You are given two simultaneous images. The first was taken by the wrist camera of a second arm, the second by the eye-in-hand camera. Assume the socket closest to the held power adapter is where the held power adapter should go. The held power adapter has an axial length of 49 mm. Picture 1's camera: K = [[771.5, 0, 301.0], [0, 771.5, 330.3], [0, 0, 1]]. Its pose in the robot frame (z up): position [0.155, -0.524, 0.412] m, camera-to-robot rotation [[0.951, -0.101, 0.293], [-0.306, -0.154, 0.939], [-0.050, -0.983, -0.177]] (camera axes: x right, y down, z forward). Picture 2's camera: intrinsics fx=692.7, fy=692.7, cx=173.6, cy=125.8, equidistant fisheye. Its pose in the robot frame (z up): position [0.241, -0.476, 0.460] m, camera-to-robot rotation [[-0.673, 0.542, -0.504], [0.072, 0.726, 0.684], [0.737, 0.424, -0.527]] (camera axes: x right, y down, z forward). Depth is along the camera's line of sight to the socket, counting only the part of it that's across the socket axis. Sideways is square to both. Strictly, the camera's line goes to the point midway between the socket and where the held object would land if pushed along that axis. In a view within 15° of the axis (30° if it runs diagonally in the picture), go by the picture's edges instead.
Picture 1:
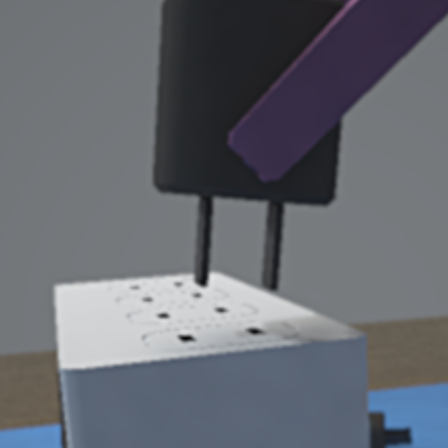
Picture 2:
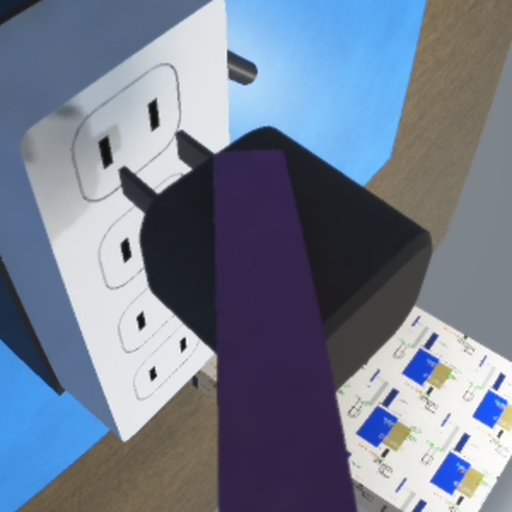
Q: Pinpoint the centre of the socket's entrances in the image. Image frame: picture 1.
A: (221, 334)

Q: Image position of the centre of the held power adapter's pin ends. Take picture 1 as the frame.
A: (235, 287)

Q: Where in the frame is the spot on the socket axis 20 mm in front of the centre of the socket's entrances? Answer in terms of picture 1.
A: (213, 223)

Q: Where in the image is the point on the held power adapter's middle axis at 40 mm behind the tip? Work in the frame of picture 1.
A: (251, 57)

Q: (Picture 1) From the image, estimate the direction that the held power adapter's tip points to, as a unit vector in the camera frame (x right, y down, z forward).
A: [-0.08, 0.98, 0.15]

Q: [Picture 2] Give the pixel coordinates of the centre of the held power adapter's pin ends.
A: (151, 160)

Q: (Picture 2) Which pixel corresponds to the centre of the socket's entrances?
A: (130, 133)

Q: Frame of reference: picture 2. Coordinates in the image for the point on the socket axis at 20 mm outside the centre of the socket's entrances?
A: (213, 183)

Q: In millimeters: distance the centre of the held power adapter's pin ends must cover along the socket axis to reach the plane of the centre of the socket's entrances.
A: 8.4 mm

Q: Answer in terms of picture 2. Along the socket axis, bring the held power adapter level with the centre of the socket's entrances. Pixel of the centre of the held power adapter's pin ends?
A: (118, 139)

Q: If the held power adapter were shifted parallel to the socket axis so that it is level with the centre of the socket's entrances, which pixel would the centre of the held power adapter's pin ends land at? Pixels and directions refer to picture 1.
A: (238, 333)

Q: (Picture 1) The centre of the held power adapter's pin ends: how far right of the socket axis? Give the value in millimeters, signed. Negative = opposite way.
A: 3.2

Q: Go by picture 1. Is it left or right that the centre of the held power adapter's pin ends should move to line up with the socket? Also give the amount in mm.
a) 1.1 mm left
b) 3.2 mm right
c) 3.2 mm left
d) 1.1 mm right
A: c

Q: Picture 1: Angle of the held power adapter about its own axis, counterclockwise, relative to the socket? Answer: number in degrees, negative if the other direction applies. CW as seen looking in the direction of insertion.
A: 0

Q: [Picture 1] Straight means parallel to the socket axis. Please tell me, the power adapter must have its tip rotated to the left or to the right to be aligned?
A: To the right.

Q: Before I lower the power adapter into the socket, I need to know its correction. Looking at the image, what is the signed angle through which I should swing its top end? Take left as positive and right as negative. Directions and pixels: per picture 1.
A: 8°

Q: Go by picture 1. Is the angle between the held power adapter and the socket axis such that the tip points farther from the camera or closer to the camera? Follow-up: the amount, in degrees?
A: closer, 1 degree

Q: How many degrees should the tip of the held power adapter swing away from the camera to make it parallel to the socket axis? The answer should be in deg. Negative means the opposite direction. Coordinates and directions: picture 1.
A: 1

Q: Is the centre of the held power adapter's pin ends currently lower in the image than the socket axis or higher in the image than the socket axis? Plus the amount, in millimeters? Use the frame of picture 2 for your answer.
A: lower, 2.2 mm

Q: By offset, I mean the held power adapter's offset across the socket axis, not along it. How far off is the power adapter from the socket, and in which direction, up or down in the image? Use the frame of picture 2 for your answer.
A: 2.2 mm down

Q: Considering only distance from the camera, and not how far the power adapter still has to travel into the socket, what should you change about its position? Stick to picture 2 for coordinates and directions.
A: Move it farther from the camera
